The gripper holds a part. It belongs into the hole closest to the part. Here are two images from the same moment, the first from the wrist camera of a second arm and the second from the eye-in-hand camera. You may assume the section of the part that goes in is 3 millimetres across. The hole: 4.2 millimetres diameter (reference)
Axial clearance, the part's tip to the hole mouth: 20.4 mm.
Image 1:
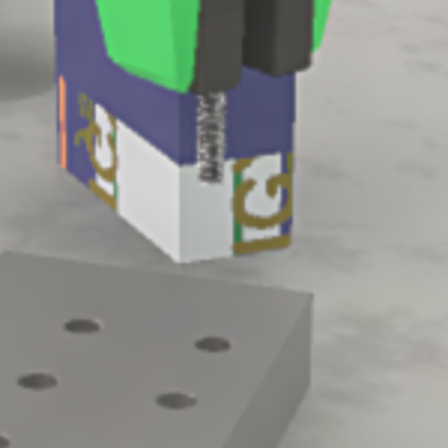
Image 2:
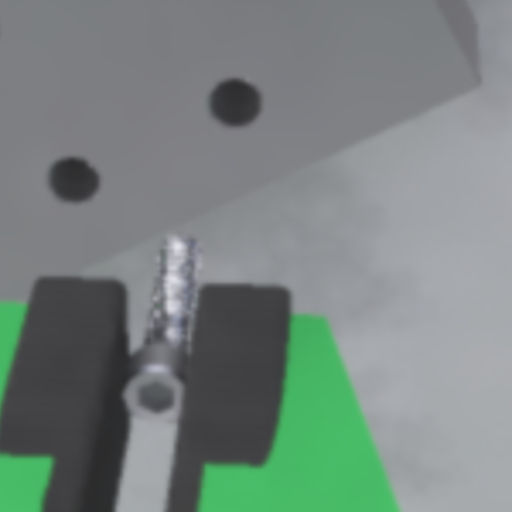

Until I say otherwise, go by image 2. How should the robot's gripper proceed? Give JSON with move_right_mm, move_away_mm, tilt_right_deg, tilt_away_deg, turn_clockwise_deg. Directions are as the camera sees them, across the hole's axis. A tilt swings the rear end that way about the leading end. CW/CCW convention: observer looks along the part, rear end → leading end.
{"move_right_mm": 2.0, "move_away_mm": -2.0, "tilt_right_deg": -1, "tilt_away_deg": -1, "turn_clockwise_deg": 0}

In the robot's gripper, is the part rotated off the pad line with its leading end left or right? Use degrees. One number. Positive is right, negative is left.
0

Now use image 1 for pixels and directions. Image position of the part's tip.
(210,180)

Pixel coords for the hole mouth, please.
(212,343)

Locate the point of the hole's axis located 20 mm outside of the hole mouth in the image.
(214,175)

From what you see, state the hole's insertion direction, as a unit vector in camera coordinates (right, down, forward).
[-0.09, 0.85, 0.52]

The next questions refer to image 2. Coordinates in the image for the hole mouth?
(235,104)

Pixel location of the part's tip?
(181,251)

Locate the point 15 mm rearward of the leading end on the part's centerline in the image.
(161,371)

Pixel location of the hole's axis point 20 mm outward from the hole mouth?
(213,229)

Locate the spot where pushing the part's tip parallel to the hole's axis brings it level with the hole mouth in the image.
(206,121)

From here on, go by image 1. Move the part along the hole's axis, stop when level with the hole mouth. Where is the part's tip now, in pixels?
(208,353)
